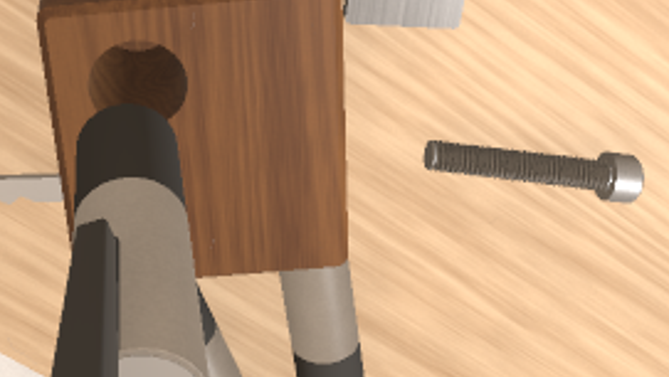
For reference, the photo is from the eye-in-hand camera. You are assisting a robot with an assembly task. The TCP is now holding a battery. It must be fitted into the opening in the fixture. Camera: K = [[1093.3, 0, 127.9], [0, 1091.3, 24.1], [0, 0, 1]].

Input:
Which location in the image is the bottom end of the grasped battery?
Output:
(126, 147)

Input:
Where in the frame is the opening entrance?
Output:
(137, 85)

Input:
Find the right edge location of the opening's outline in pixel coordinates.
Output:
(187, 85)

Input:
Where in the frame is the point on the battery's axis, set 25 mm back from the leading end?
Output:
(130, 226)

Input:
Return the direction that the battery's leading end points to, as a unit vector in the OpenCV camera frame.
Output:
[-0.03, -0.40, 0.91]

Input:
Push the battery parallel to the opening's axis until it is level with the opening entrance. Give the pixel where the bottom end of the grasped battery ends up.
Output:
(127, 98)

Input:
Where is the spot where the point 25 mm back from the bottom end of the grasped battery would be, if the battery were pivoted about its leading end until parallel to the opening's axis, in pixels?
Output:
(126, 228)

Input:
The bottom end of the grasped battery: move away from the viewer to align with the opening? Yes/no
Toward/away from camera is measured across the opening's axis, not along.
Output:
no

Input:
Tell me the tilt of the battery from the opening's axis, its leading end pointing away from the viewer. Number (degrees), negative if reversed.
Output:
1

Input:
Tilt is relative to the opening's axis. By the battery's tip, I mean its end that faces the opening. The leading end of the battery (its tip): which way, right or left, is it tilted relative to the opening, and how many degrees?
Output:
Left, 2°

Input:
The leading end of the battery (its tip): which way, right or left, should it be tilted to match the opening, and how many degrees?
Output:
Right, 2°

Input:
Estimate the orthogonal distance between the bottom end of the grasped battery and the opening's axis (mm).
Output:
4
